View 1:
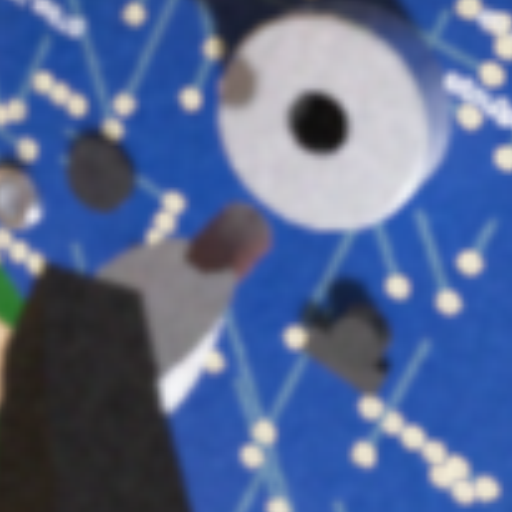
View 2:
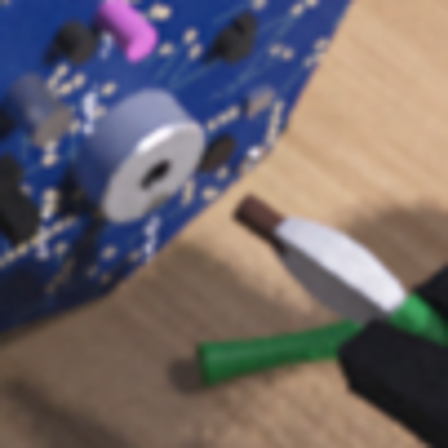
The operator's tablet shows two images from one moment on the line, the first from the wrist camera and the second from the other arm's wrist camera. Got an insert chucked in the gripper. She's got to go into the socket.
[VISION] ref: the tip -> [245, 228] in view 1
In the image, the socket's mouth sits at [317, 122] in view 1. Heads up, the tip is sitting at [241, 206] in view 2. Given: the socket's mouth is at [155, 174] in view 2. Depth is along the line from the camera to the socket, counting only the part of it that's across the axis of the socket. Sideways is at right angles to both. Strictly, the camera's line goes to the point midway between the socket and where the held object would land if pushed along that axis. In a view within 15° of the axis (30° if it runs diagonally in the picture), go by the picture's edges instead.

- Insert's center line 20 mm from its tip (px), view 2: [349, 282]
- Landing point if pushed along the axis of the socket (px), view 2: [188, 151]
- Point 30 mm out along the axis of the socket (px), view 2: [285, 311]

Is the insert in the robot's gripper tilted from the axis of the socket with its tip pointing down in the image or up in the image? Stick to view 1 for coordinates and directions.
Up
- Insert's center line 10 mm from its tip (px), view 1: [186, 287]

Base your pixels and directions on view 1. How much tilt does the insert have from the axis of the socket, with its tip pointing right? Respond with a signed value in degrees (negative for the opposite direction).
6

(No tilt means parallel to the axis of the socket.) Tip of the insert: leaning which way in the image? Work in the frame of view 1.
Right

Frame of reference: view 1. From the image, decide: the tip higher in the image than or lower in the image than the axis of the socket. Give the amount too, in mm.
6.1 mm lower

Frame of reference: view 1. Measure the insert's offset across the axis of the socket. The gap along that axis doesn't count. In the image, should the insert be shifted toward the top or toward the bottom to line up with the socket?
Toward the top
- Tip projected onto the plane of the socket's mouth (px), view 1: [298, 187]
